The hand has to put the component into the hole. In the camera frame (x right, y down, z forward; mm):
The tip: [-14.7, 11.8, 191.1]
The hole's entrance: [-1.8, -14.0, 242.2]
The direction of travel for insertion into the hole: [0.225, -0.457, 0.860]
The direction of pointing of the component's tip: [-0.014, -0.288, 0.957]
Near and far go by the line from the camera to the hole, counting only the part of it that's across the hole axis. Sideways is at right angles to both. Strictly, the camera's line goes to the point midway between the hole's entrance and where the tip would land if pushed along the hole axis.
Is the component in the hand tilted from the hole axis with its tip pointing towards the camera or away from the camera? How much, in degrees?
away, 16 deg
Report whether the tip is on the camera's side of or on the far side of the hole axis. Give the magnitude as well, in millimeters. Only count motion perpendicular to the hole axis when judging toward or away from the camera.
camera's side, 1.3 mm
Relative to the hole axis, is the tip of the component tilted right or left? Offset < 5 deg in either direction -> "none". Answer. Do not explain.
left
